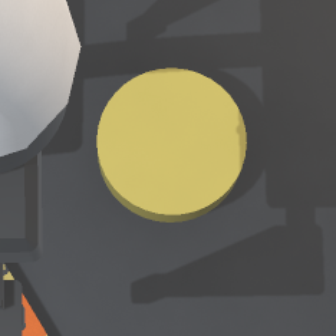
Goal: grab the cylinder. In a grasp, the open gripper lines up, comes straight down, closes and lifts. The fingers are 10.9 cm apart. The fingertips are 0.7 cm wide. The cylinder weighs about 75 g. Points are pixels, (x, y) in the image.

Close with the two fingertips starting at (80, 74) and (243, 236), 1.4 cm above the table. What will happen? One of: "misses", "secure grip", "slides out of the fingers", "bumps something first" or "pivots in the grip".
secure grip
